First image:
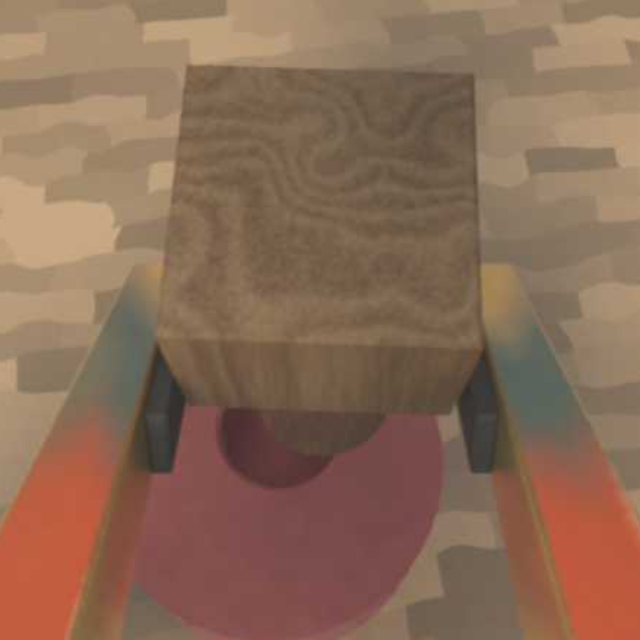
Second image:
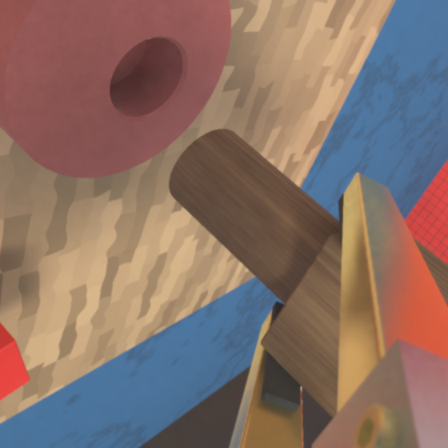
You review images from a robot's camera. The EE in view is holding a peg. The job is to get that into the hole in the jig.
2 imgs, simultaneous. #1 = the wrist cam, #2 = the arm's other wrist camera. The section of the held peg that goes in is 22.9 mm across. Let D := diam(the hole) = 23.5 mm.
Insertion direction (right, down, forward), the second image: [-0.74, -0.63, 0.26]
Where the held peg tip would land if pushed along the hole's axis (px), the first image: [321, 434]
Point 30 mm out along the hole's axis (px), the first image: [276, 372]
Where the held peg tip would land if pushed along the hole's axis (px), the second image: [136, 106]
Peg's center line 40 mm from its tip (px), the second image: [317, 267]
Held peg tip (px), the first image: [323, 387]

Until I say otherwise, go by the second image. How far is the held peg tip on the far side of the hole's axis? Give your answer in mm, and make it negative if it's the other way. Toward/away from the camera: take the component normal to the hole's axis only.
+2.2

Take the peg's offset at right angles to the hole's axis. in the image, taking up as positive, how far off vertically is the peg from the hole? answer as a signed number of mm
-7.7 mm

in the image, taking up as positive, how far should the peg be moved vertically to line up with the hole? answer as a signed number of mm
+7.7 mm
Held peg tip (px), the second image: [206, 166]
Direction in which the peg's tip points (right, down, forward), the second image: [-0.72, -0.63, 0.31]
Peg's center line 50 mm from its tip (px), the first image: [324, 270]
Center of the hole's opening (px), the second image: [150, 80]
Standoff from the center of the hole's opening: 27.7 mm
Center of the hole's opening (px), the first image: [281, 425]

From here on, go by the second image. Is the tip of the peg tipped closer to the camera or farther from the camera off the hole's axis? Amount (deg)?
Farther, 3 degrees

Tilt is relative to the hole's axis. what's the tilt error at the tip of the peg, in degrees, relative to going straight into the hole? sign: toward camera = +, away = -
-3°
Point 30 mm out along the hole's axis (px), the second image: [228, 146]

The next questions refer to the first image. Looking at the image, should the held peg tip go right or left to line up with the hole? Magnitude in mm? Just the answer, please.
Left, 7.8 mm
